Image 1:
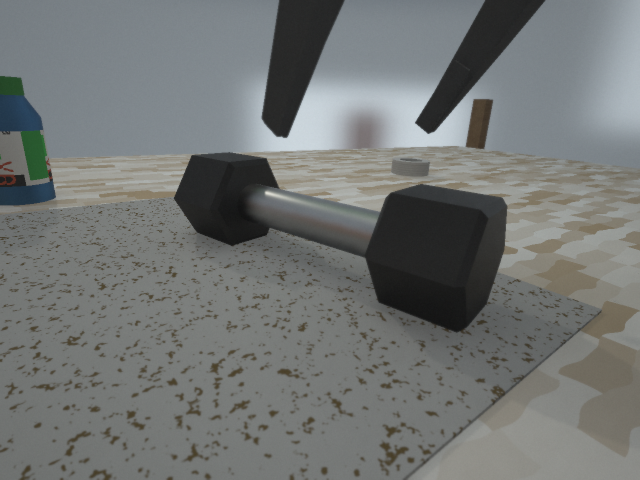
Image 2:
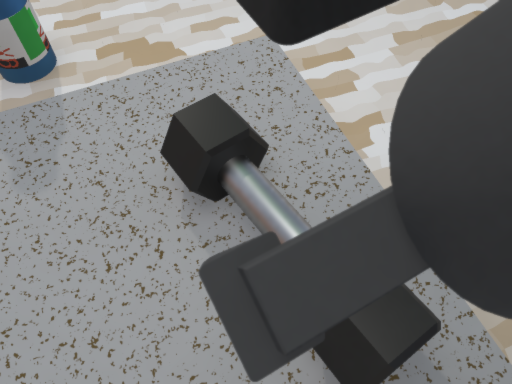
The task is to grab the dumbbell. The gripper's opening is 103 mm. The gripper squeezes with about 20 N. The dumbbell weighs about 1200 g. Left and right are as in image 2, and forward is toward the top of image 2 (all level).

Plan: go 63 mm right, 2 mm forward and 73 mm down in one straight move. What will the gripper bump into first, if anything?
The dumbbell
